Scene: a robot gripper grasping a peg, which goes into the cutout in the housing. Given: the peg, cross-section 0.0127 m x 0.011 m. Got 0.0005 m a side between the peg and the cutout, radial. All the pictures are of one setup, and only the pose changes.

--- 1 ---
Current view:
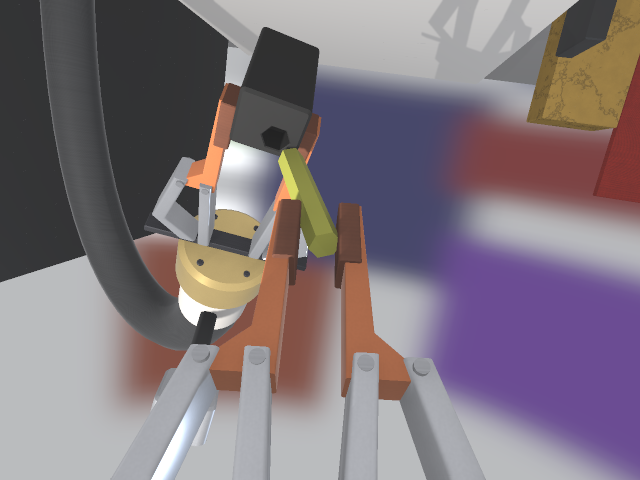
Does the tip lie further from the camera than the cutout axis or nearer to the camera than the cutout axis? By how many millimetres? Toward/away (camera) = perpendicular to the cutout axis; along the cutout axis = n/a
Further, 8 mm

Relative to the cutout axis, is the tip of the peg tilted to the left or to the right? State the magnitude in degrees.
Left, 15°

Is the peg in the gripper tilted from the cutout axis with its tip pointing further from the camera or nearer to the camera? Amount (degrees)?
Further, 13°

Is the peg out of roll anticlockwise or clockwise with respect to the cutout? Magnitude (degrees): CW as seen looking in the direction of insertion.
Anticlockwise, 23°

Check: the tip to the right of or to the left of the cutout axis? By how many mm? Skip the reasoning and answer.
Right, 9 mm

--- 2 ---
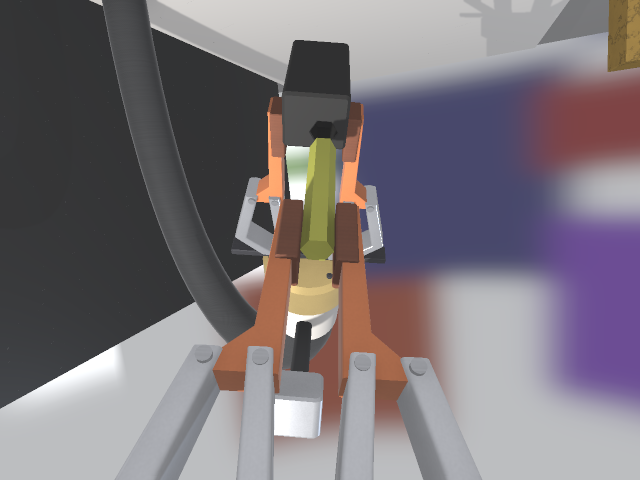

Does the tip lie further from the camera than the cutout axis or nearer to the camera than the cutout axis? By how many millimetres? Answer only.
0 mm

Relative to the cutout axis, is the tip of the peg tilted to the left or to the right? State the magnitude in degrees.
0°

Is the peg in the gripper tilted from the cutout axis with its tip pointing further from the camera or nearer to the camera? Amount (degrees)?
0°

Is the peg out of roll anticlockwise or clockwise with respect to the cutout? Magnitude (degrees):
0°

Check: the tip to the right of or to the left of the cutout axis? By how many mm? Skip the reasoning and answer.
0 mm

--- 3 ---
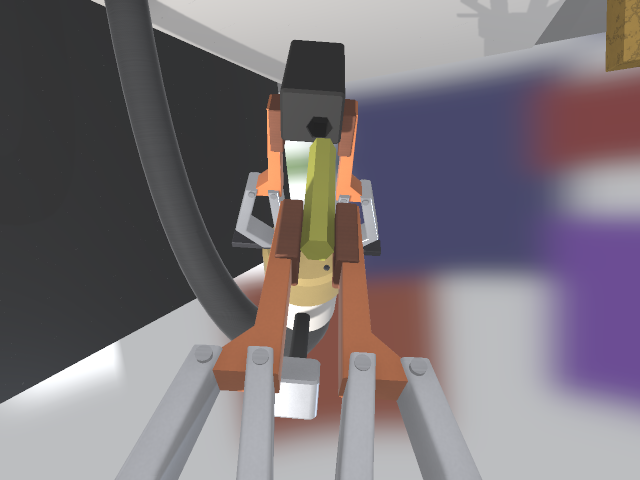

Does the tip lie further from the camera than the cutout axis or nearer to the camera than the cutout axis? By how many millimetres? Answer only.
Nearer, 4 mm

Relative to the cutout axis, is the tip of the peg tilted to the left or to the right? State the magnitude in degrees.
0°

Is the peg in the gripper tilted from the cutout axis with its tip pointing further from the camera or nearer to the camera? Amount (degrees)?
0°

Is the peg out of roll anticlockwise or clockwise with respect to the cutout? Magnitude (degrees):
0°

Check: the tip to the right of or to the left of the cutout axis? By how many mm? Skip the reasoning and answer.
Right, 2 mm

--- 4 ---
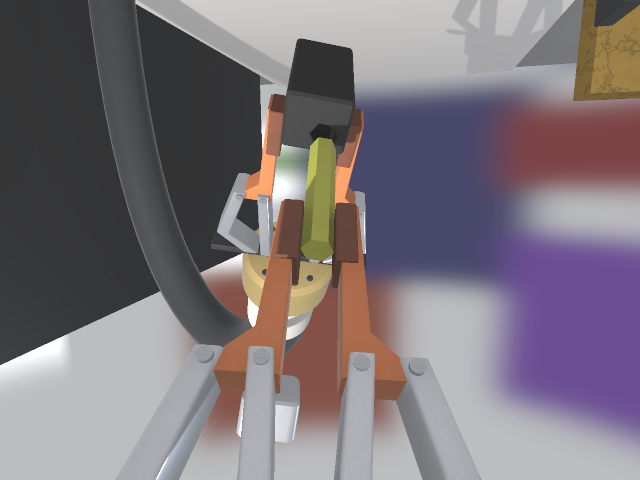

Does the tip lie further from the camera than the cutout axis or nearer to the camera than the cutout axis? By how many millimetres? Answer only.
0 mm

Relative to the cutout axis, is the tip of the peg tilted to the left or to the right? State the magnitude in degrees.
0°

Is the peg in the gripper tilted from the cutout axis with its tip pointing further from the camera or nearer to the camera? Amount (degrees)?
0°

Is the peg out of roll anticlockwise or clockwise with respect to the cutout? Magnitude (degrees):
0°

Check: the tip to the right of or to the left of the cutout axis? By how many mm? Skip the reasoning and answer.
0 mm

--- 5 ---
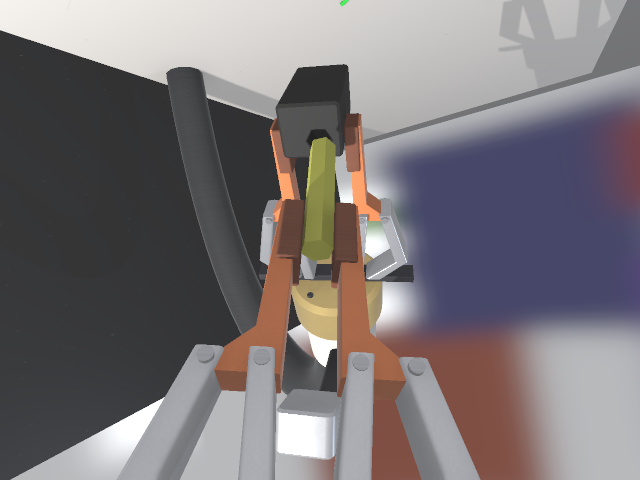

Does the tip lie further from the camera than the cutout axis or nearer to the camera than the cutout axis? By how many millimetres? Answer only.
Nearer, 6 mm

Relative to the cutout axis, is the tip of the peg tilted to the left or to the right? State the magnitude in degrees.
Left, 7°

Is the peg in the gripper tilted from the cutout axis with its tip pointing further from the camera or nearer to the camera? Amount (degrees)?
Nearer, 6°

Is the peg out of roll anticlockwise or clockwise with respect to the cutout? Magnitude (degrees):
Anticlockwise, 9°

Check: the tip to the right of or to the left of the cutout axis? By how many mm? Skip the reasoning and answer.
Right, 3 mm
